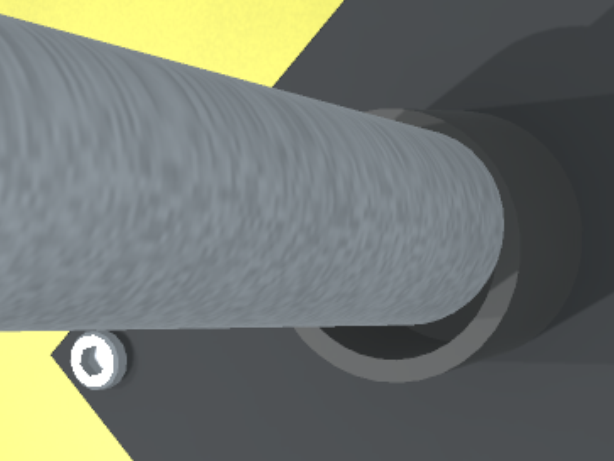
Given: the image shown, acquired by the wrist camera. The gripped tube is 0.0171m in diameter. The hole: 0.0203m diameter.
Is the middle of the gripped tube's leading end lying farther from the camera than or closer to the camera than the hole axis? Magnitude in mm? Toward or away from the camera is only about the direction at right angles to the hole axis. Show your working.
Tip at (407, 227), hole at (387, 246)
Gap along the axis ≈ 1.0 mm
Pushed straight in, it lands at (412, 226)
Its miss has a component of 27.9 px closer to the camera
Scale that way ≈ 10.53 px/mm
Offset = 27.9 / 10.53 = 2.6 mm
Answer: Closer, 2.6 mm
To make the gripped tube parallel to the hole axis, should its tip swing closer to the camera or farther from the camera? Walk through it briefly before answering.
If it were straight, the gripped tube would be seen about 24° from end-on
It's seen about 22° from end-on
Its back end leans 24 - 22 = 2° closer to the camera, so its tip points farther from the camera
Answer: Closer
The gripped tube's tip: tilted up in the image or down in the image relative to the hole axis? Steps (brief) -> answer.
Tip at (407, 227)
50 mm back along its center line: (88, 187)
If it were straight, that would be at (63, 266)
The difference has a component of 74.2 px up in the image
At about 16.63 px/mm, that's 74.2 / 16.63 = 4.5 mm
Its back end leans asin(4.5 / 50) = 5° that way, so its tip points down in the image
Answer: Down
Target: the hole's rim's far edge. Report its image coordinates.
(287, 258)
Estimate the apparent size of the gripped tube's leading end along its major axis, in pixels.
196 px
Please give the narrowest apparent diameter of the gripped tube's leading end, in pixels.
183 px
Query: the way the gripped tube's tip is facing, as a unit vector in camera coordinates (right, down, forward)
[0.55, 0.00, 0.84]
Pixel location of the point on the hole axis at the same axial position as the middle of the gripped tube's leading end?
(382, 247)
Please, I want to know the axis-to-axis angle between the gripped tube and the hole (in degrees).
6 degrees
